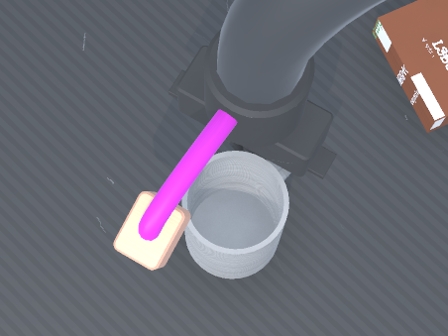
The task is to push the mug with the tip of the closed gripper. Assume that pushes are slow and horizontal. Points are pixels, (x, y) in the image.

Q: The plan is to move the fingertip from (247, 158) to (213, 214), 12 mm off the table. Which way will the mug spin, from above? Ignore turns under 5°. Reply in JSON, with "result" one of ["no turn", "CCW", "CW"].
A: {"result": "CCW"}
